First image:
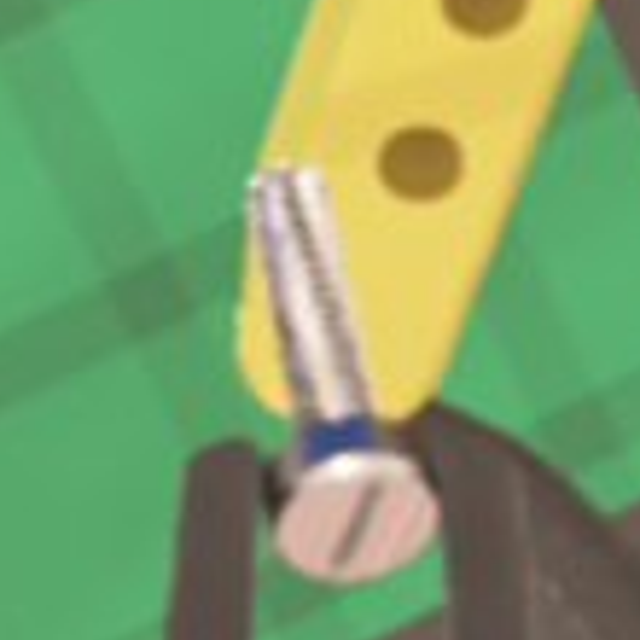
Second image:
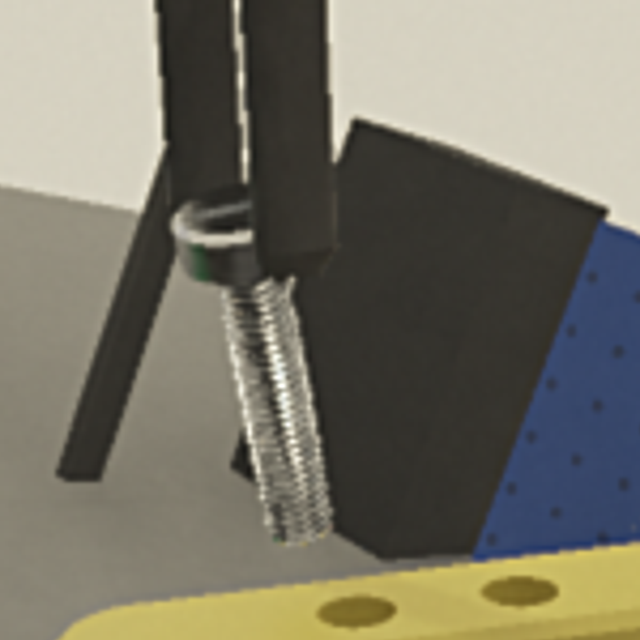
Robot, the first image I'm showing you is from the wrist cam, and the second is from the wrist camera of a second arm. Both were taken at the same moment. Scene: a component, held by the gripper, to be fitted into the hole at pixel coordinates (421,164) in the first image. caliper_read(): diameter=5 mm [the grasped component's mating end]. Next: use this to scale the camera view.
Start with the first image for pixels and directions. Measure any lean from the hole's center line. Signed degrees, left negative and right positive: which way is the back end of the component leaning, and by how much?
+10°
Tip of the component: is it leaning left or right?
Left.
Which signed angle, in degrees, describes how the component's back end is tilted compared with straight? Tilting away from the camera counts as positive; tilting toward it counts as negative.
+13°
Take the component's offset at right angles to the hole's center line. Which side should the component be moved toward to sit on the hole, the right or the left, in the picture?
right
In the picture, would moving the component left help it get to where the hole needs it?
No
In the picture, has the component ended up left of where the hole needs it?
Yes
